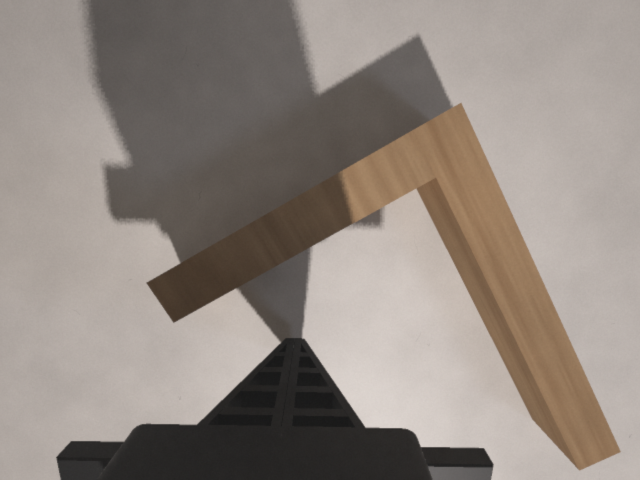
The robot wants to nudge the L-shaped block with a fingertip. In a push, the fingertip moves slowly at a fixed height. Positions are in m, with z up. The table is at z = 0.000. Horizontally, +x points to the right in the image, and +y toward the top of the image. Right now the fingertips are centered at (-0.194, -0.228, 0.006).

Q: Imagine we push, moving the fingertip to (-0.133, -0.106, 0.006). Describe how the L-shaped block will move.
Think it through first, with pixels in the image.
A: The push goes from (294, 350) to (441, 73).
In the image, it goes mostly up.
The center of mass is at (417, 266). Projected to the push's height, it's at (411, 261).
The push's line passes left of the center of mass.
Pushing up, left of the center of mass, turns it clockwise.
Answer: It slides, and turns clockwise by about 35° (seen from above).
